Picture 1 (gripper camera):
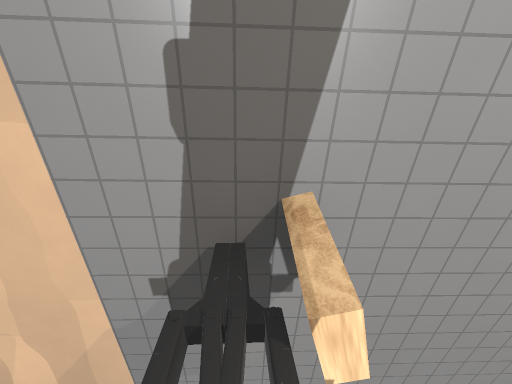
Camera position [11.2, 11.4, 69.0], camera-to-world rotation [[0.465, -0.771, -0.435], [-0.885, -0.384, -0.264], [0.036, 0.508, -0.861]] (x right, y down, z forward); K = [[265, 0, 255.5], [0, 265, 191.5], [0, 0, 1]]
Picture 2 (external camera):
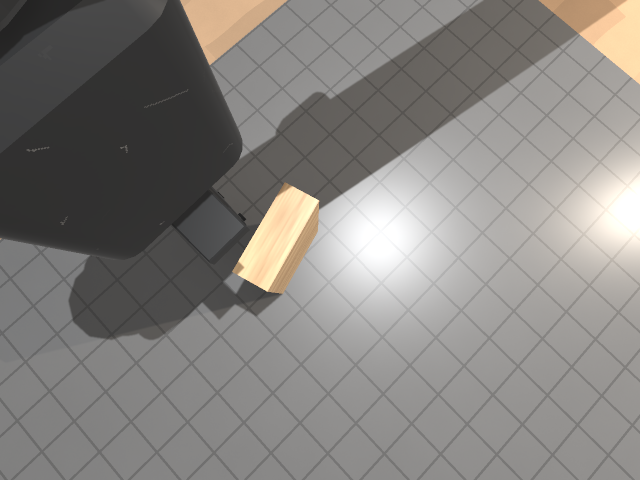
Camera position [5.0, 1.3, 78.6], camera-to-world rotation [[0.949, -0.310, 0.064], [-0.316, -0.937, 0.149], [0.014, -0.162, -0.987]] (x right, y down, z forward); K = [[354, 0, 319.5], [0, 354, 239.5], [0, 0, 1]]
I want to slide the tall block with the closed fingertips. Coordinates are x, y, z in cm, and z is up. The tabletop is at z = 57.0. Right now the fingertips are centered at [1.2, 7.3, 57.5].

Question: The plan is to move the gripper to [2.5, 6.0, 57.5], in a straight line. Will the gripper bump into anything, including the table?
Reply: Yes.
